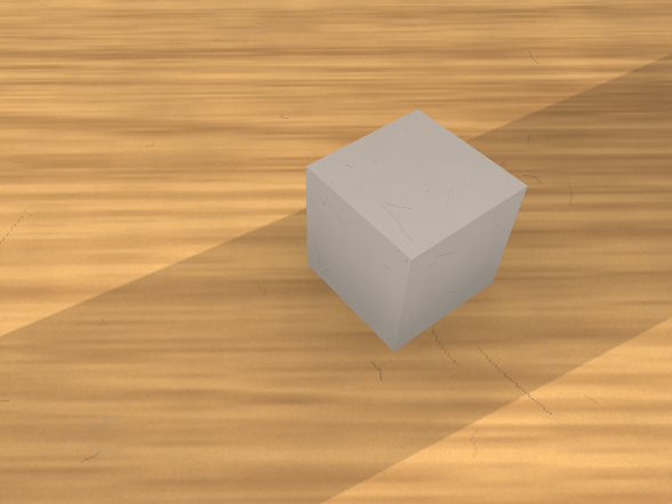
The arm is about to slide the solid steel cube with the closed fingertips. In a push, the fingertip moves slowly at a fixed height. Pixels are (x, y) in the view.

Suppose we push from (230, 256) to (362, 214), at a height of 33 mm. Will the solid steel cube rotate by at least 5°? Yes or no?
No

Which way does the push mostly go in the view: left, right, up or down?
right
